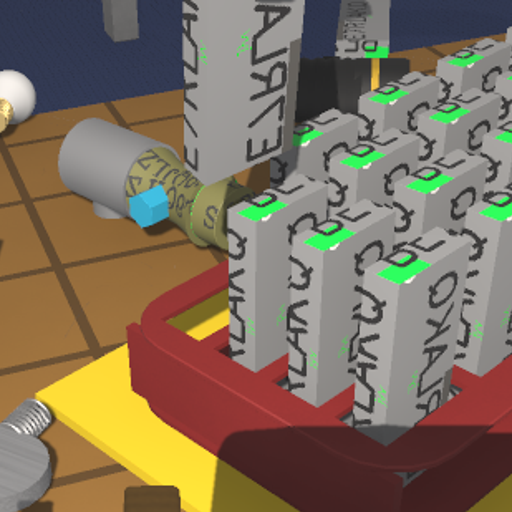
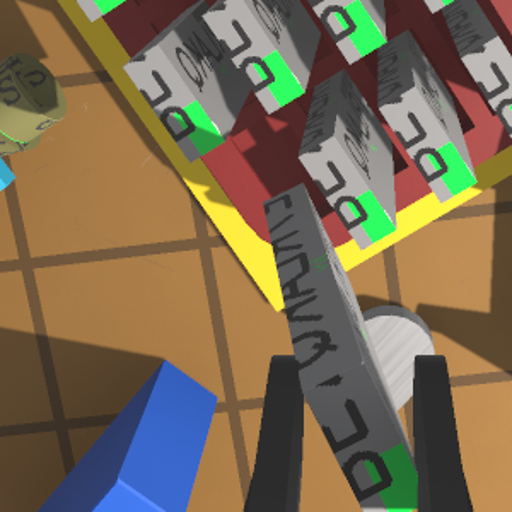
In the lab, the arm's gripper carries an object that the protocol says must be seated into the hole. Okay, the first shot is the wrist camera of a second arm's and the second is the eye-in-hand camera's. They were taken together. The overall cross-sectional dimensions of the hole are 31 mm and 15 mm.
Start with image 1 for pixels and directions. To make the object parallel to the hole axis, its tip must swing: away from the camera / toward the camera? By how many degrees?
11.8° toward
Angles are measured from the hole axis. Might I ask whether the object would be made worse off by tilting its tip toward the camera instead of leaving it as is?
No
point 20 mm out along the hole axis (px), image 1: (220, 241)
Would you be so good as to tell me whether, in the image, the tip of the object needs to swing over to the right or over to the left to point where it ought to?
It needs to swing 2.0° over to the right.
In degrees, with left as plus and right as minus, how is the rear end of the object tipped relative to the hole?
-2.0°
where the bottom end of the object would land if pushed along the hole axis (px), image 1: (239, 322)
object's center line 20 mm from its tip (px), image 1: (241, 84)
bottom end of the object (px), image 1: (238, 158)
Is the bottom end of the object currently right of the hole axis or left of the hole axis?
right
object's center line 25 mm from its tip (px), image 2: (325, 305)
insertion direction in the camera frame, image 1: [0.06, 0.79, 0.61]
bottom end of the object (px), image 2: (307, 242)
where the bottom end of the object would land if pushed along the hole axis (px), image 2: (320, 161)
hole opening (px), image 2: (287, 172)
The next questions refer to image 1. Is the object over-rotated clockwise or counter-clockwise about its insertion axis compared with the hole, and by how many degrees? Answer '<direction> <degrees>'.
clockwise 9.6
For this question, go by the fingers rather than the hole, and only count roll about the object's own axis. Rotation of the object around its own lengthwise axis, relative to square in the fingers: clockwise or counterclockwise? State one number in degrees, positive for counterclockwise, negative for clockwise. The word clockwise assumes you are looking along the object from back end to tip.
22.9
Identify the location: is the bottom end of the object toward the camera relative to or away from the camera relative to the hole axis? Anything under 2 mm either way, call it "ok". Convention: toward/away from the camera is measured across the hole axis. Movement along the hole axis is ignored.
toward
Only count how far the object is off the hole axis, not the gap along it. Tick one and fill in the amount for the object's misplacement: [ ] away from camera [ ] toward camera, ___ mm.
Toward camera, 7.9 mm
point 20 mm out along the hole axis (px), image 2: (278, 203)
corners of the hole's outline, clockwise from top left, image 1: (160, 319), (241, 275), (280, 294), (199, 340)
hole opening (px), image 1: (221, 306)
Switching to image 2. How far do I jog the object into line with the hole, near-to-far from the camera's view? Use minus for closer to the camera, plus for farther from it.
+4.8 mm
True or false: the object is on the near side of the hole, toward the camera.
True
